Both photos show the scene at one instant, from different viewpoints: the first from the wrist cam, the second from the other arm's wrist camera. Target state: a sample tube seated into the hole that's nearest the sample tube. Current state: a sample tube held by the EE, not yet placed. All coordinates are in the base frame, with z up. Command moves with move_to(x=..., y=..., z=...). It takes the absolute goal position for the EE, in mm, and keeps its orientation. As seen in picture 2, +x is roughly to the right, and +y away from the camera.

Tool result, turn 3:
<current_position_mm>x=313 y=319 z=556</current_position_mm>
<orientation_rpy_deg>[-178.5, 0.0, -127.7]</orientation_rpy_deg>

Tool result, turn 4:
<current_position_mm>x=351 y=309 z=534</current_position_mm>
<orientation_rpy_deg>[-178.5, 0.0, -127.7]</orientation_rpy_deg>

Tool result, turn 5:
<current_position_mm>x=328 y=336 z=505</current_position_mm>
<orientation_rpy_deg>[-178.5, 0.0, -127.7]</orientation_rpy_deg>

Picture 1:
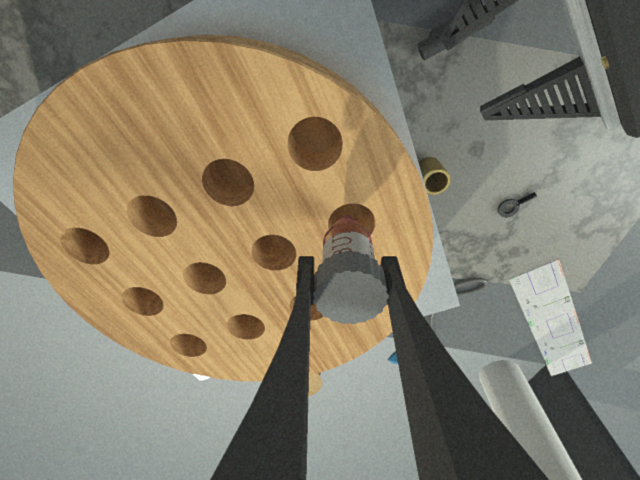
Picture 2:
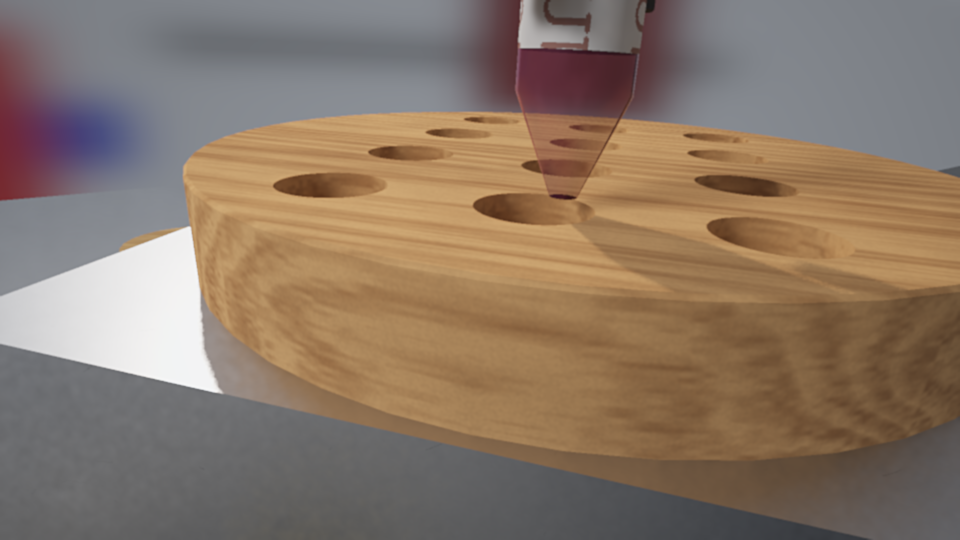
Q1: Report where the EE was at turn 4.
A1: x=351 y=309 z=534
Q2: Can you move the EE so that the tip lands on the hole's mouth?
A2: move_to(x=322, y=336, z=502)
